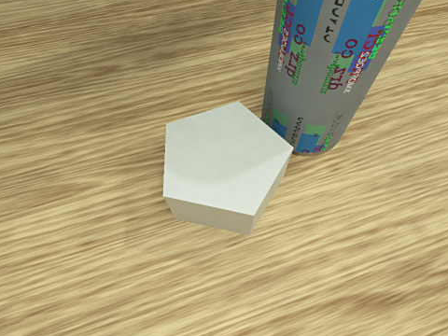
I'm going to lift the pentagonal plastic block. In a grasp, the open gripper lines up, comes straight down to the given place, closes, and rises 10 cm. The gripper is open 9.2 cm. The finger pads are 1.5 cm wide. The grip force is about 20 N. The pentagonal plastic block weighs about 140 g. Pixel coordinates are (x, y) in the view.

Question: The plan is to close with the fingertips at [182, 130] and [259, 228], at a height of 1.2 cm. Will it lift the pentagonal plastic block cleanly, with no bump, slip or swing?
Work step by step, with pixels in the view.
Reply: Way in: clear.
The fingers overlap it by 2.5 cm from their tips.
Width at the pads: 7.8 cm
Once gripped, the pads press on it about 5° from head-on.
Weight: about 140 g
Center of mass: [224, 168], 0.6 cm horizontally from the middle of where it's gripped
The pads can hold that.
Answer: Yes
